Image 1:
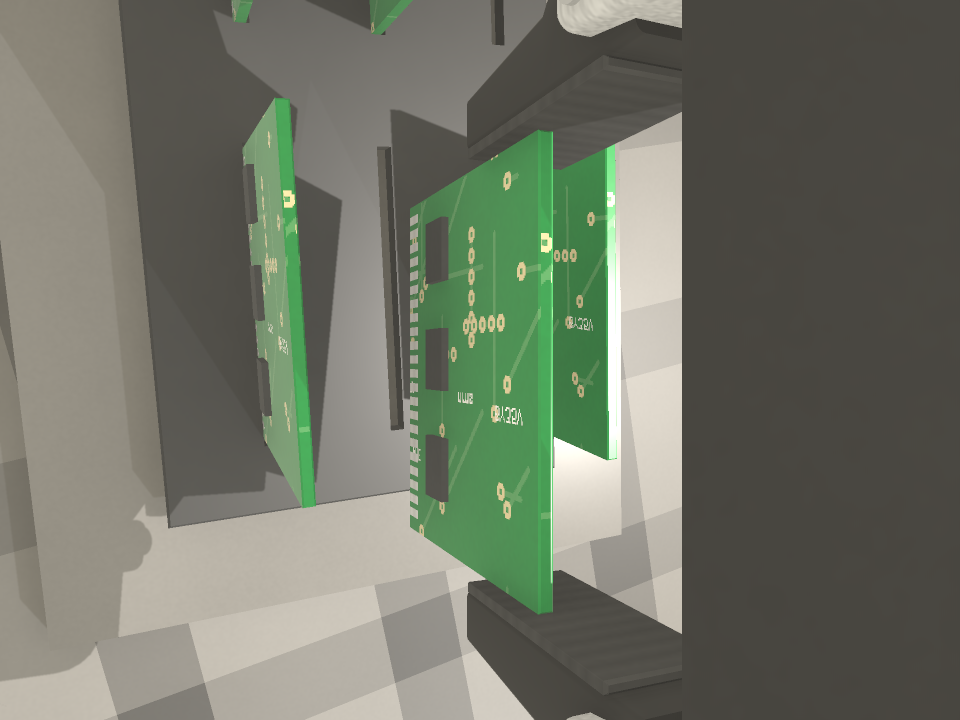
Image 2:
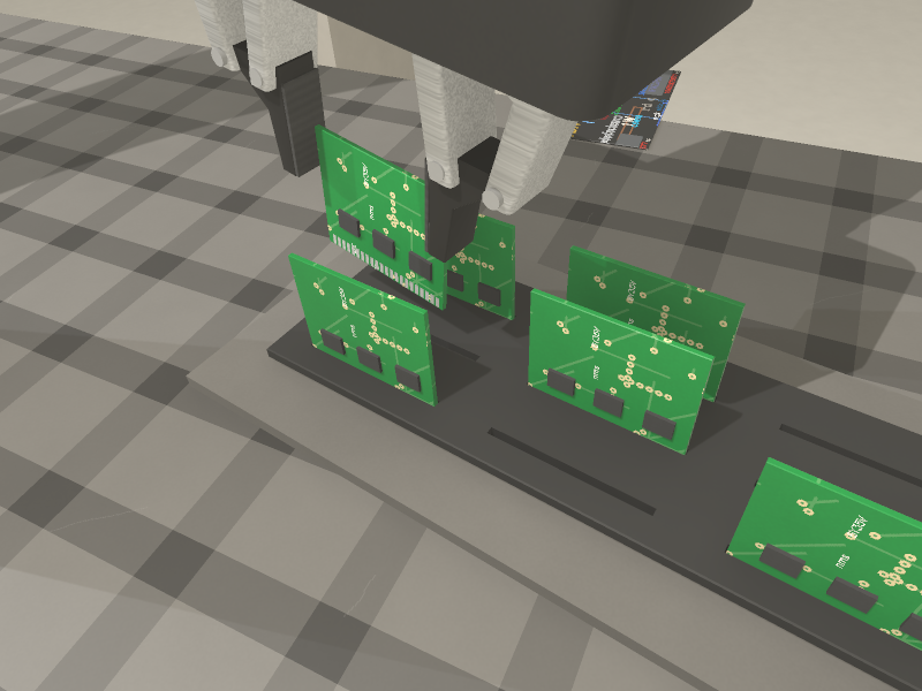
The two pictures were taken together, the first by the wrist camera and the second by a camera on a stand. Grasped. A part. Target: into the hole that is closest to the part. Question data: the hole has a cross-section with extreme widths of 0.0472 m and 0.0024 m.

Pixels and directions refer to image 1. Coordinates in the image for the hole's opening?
[390, 292]
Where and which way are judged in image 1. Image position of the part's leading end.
[414, 367]
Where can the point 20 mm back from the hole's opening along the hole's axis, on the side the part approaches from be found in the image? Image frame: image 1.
[429, 296]
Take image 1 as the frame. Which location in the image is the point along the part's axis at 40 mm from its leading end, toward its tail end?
[543, 371]
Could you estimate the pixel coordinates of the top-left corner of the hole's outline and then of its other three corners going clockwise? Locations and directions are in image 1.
[376, 146], [390, 146], [404, 429], [390, 430]
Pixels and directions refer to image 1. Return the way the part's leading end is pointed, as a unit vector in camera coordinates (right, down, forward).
[-0.39, 0.00, 0.92]
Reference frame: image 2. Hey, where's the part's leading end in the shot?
[385, 273]
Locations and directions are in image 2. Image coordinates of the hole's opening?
[414, 330]
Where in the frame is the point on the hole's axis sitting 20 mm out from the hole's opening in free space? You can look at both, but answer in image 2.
[408, 280]
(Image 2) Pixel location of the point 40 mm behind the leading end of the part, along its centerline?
[379, 159]
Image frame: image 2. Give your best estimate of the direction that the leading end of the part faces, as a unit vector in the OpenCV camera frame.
[-0.04, 0.66, 0.75]
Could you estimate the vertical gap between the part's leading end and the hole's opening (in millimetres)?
17.3 mm
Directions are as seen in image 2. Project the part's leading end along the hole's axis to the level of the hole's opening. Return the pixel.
[392, 315]
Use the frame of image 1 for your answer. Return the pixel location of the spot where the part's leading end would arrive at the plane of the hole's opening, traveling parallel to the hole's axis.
[383, 354]
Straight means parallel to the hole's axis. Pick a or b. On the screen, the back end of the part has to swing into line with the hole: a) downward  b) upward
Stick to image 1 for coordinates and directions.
a
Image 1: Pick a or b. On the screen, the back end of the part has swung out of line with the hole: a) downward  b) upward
b
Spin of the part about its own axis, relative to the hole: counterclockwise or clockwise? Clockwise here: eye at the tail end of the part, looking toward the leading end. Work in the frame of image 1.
Clockwise
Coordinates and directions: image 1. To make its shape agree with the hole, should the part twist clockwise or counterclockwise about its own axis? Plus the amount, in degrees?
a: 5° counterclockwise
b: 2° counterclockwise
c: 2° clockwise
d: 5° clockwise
a
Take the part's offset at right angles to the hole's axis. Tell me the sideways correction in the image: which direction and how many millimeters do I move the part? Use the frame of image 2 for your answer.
Right, 6.3 mm
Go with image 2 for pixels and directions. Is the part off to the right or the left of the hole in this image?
The left
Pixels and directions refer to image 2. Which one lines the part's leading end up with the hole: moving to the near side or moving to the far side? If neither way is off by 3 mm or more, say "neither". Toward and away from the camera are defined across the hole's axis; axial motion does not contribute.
Near side
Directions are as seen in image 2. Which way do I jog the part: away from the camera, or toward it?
toward
